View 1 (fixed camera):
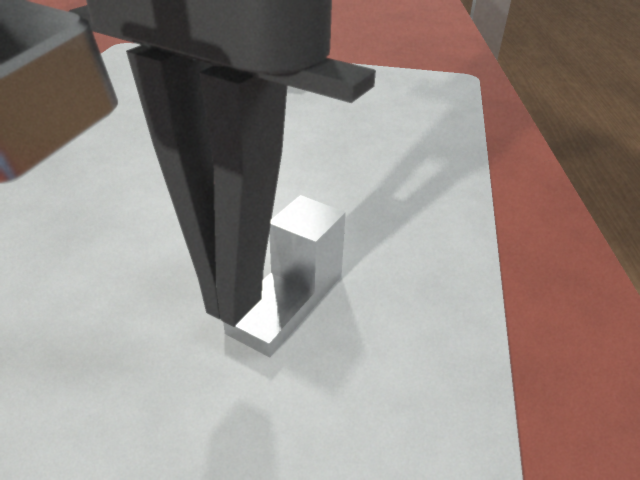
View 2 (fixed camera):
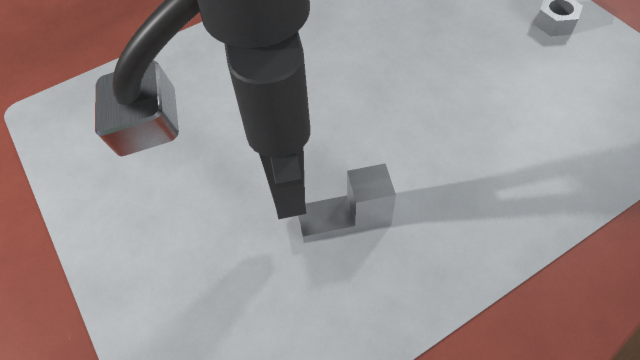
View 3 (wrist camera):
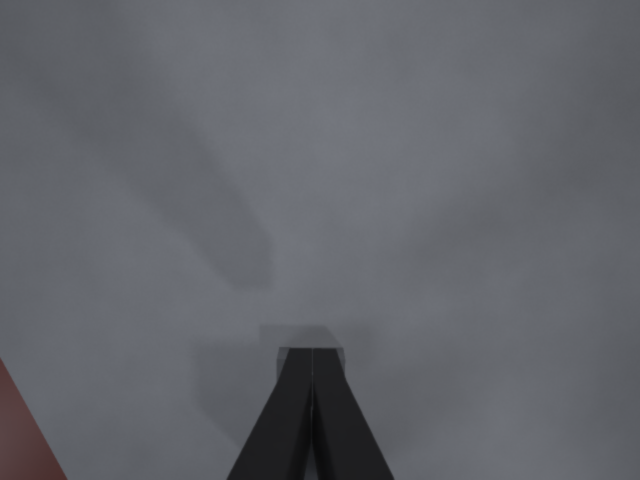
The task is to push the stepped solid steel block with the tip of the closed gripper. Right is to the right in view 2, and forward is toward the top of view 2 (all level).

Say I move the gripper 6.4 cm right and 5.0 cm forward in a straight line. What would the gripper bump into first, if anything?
The stepped solid steel block
